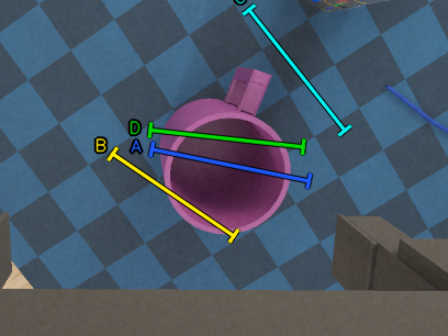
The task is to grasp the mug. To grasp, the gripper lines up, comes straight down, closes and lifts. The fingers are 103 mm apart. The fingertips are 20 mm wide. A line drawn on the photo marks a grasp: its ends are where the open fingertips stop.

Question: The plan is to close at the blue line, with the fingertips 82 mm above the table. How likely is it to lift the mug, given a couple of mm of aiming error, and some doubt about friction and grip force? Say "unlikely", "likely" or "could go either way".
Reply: likely
